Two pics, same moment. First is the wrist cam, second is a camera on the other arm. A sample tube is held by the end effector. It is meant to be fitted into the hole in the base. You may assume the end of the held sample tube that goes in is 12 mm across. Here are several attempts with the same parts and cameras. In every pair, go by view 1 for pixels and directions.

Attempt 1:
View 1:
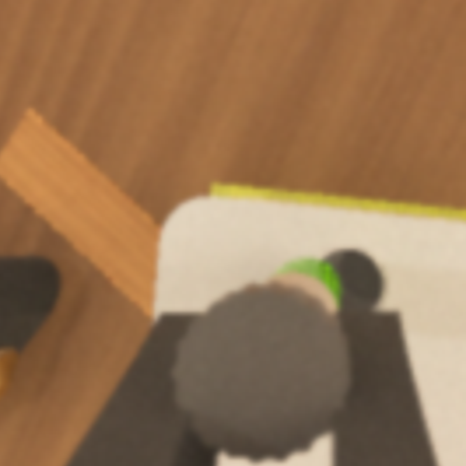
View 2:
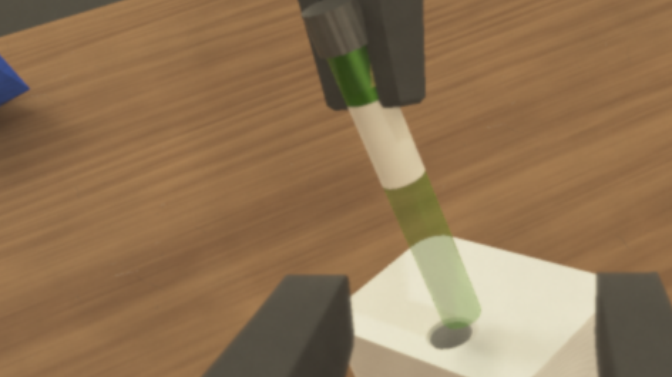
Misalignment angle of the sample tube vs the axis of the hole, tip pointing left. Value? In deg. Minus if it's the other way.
6.1
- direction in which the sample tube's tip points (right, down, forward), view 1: [0.02, -0.11, 0.99]

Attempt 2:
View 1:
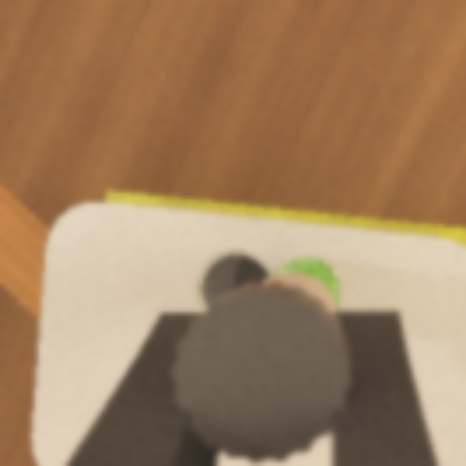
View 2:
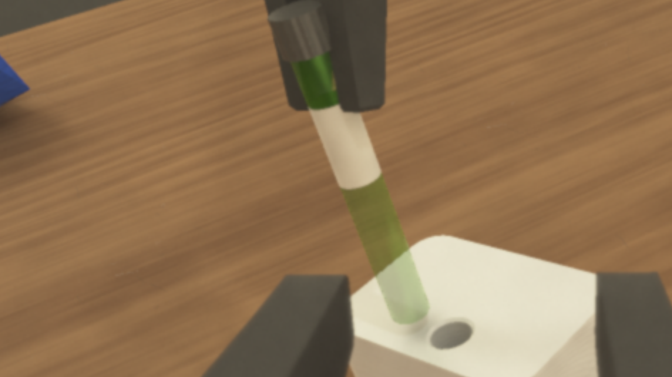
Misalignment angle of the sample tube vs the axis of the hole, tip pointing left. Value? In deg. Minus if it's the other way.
2.1
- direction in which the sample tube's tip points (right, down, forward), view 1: [0.02, -0.11, 0.99]
